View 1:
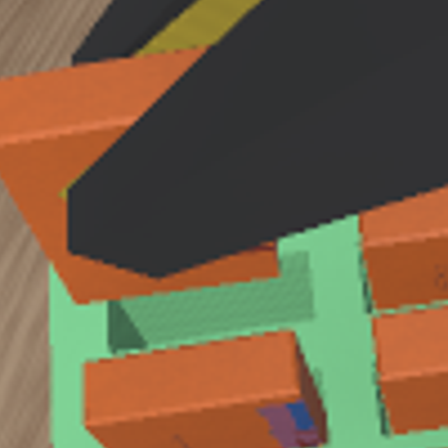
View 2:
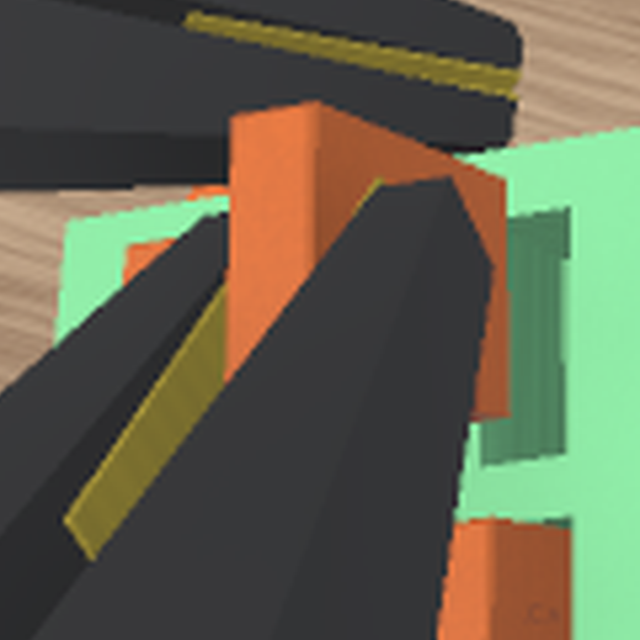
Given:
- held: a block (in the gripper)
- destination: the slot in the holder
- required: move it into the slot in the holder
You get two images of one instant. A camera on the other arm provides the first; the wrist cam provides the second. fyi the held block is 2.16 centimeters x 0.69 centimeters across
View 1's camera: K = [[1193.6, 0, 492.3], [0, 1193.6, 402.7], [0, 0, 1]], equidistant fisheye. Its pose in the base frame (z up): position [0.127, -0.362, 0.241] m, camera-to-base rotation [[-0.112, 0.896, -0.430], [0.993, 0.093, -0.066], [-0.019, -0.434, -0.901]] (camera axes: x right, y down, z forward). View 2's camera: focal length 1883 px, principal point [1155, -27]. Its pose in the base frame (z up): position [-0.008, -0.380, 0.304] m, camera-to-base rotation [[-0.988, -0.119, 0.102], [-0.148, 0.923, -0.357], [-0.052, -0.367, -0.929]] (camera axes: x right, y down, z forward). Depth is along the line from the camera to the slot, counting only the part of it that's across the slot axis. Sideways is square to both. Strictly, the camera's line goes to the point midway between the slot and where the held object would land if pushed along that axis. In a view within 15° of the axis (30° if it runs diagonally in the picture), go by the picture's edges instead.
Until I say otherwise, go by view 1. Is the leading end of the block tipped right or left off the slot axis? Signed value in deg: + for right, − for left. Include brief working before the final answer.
Leading end at [176, 263]
30 mm back along its center line: [112, 99]
If it were straight, that would be at [91, 101]
The difference has a component of 19.5 px right
At about 12.09 px/mm, that's 19.5 / 12.09 = 1.6 mm
Its rear end leans asin(1.6 / 30) = 3° that way, so its leading end points left
Answer: -3
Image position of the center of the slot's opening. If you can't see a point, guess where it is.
[208, 301]
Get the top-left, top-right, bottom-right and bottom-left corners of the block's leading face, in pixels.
[80, 252], [271, 225], [276, 276], [81, 302]
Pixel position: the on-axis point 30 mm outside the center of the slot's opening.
[136, 160]
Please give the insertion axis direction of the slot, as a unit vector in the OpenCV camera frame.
[0.00, 0.35, 0.94]
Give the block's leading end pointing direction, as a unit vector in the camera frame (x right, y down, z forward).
[-0.06, 0.35, 0.94]
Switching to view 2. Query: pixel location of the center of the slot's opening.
[526, 334]
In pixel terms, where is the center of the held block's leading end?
[474, 301]
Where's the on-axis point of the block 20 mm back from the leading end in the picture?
[351, 269]
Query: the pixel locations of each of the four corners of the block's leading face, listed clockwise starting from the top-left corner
[441, 194], [503, 184], [508, 413], [443, 423]
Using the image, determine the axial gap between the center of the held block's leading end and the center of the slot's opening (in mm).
10.0 mm
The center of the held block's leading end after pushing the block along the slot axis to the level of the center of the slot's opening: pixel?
[525, 321]
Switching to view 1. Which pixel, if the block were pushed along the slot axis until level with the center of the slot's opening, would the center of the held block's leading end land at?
[197, 304]
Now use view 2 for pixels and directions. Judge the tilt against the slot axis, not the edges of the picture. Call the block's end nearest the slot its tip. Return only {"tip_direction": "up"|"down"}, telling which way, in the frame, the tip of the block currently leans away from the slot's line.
{"tip_direction": "up"}
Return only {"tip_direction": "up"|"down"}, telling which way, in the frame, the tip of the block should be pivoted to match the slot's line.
{"tip_direction": "down"}
